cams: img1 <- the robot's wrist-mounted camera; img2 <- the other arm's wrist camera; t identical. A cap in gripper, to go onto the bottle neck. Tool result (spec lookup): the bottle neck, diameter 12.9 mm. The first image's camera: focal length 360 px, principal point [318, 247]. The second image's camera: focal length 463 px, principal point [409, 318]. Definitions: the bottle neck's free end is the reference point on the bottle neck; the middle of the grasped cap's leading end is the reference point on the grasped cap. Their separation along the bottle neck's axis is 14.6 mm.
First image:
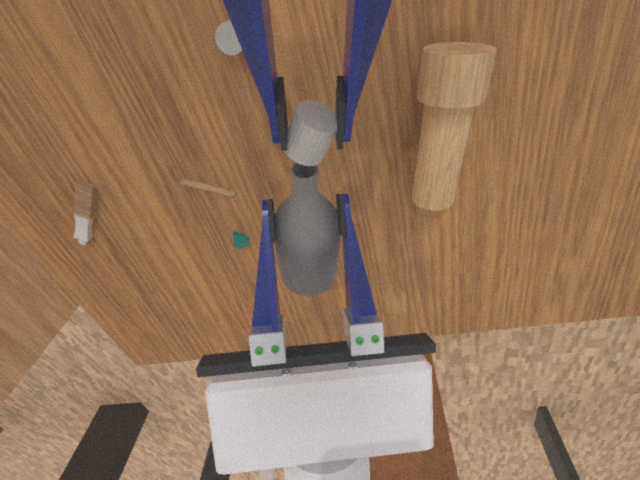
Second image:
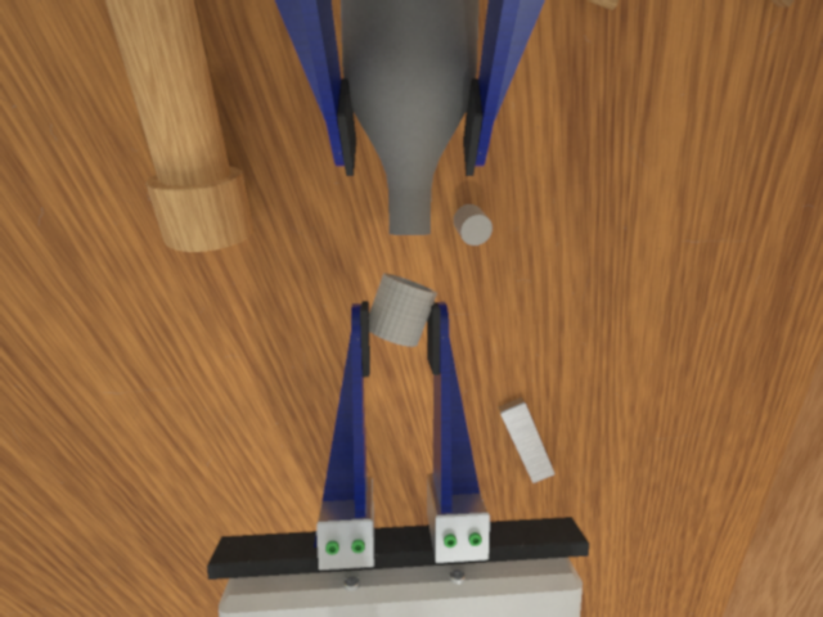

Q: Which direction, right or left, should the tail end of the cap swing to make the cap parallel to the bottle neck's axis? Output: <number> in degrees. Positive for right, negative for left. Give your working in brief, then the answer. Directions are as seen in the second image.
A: Leading end at [410, 283]
10 mm back along its center line: [399, 313]
If it were straight, that would be at [410, 315]
The difference has a component of 11.2 px left
At about 3.22 px/mm, that's 11.2 / 3.22 = 3.5 mm
Its tail end leans asin(3.5 / 10) = 20° that way, so its leading end points right
=> 20
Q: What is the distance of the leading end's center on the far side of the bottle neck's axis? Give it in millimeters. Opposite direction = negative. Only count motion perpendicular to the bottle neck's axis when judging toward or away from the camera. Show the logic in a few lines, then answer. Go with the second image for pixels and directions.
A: The second image: leading end at [410, 283], bottle neck at [409, 234]
The first image: leading end at [303, 149], bottle neck at [304, 169]
Let g be the gap along the axis, d the offset away from the second image's camera, and s the offset to the right in the second image
s ≈ 0.2 mm
In the second image it looks 14.7 mm out along the axis: 1.0 g - 0.03 d = 14.7
In the first image it looks 7.8 mm out along the axis: 0.69 g + 0.72 d - 0.04 s = 7.8
Solving: g = 14.6 mm, d = -3.2 mm
=> -3.2
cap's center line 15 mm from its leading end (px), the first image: [316, 121]
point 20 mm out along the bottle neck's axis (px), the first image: [302, 133]
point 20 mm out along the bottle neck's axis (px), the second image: [409, 298]
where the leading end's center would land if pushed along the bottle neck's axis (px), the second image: [410, 234]
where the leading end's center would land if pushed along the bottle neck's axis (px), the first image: [304, 174]
